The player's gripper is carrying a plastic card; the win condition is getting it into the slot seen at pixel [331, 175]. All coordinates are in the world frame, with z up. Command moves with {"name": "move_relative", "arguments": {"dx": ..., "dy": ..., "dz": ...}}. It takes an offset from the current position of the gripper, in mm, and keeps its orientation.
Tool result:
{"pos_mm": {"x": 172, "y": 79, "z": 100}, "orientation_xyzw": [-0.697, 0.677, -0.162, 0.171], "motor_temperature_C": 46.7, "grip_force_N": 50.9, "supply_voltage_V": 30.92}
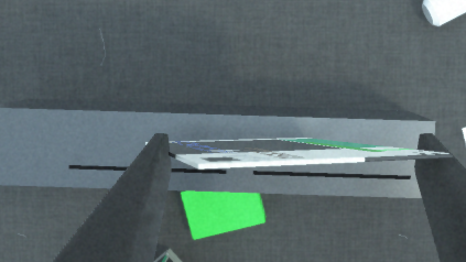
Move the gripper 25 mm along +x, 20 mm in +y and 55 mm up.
{"name": "move_relative", "arguments": {"dx": 25, "dy": 20, "dz": 55}}
